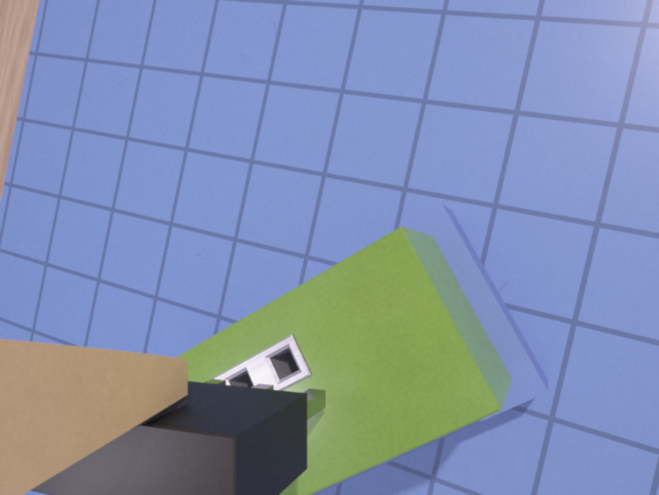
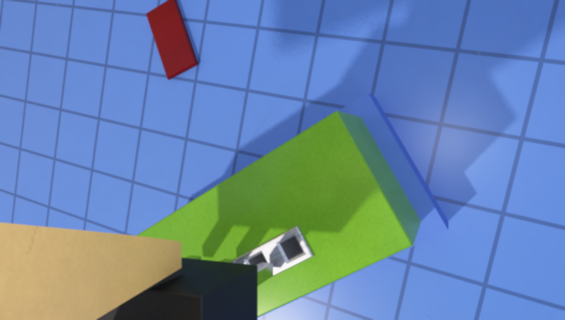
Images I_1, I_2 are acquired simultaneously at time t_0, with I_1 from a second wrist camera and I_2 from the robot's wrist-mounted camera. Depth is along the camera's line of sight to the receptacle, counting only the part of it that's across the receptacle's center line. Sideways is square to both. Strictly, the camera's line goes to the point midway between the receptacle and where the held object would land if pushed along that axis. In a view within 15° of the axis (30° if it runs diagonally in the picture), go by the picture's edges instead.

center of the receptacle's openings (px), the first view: (240, 386)
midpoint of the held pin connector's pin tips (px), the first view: (266, 392)
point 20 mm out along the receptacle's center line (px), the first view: (188, 406)
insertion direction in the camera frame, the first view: [0.36, 0.04, 0.93]
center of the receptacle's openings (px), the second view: (258, 265)
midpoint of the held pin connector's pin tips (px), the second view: (230, 265)
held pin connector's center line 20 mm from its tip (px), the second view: (192, 283)
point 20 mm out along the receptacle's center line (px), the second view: (224, 287)
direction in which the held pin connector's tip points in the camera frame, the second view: [0.36, 0.00, 0.93]
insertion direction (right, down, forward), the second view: [0.36, -0.04, 0.93]
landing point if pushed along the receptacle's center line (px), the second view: (234, 262)
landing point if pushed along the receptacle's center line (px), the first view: (271, 390)
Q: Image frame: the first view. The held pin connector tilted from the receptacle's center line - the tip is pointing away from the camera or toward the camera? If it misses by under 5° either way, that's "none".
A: none
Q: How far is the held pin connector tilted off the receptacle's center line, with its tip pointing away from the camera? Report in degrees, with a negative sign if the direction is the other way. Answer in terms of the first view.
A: -1
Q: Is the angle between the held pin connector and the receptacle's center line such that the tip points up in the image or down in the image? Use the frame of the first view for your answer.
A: up
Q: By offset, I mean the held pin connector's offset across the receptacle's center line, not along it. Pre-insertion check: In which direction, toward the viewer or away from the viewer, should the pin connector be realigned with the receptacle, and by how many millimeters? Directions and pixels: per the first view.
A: Away from the viewer, 7.2 mm
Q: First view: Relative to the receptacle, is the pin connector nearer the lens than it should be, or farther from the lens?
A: Nearer
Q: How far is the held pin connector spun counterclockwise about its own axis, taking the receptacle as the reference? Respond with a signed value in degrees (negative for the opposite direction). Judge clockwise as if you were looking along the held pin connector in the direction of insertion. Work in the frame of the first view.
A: -29
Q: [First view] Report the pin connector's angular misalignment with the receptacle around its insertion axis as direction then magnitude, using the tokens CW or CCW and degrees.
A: CW 29
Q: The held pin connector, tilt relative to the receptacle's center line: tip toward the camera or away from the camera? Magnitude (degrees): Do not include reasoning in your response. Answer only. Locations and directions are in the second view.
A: away, 1°
